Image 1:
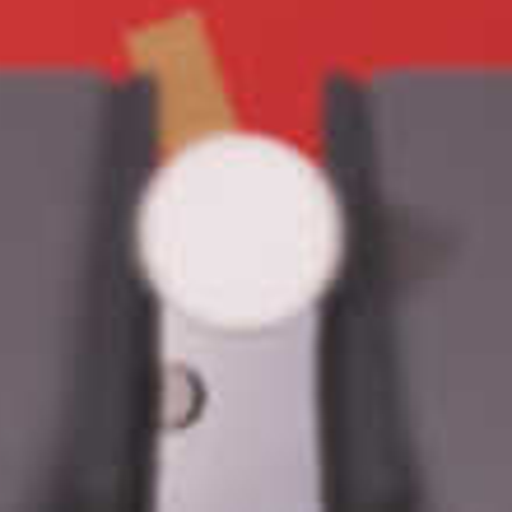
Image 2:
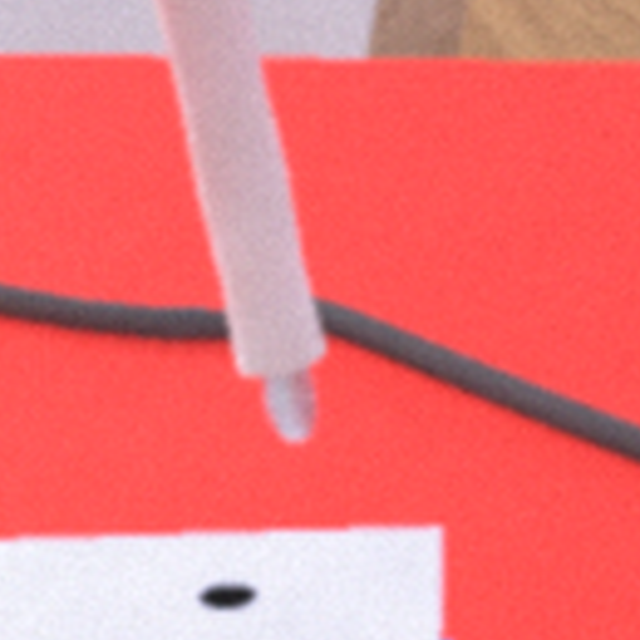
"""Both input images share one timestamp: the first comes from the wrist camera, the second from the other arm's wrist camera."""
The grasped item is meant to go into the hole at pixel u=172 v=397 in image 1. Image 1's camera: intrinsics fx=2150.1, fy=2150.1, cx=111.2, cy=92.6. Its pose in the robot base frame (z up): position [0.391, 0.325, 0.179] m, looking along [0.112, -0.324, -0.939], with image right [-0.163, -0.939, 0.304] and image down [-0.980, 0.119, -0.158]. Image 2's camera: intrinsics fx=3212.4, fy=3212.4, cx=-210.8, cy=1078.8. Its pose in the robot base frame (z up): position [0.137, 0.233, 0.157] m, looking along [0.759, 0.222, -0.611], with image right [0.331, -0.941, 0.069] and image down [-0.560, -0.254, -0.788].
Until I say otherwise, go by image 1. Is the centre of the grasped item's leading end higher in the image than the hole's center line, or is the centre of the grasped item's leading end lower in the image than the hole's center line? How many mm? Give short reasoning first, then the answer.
Tip at [239, 268], hole at [172, 397]
Gap along the axis ≈ 11.1 mm
Pushed straight in, it lands at [212, 271]
Its miss has a component of 125.6 px toward the top of the picture
Scale that way ≈ 13.07 px/mm
Offset = 125.6 / 13.07 = 9.6 mm
Answer: 9.6 mm higher
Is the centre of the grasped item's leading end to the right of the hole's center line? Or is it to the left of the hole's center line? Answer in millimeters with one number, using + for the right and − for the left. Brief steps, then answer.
Tip at [239, 268], hole at [172, 397]
Gap along the axis ≈ 11.1 mm
Pushed straight in, it lands at [212, 271]
Its miss has a component of 40.0 px to the right
Scale that way ≈ 12.82 px/mm
Offset = 40.0 / 12.82 = 3.1 mm
Answer: +3.1
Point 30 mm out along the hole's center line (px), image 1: [248, 414]
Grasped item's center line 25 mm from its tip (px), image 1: [239, 261]
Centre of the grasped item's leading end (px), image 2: [298, 435]
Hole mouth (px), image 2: [227, 596]
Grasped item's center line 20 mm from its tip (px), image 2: [249, 215]
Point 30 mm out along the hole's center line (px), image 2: [213, 269]
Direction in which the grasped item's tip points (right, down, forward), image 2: [0.28, 0.82, 0.49]
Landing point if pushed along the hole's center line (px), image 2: [301, 551]
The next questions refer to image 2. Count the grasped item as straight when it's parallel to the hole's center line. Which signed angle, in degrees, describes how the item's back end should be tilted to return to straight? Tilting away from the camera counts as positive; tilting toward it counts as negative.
-4°
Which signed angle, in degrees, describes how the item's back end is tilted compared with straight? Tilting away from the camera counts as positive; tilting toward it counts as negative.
+4°
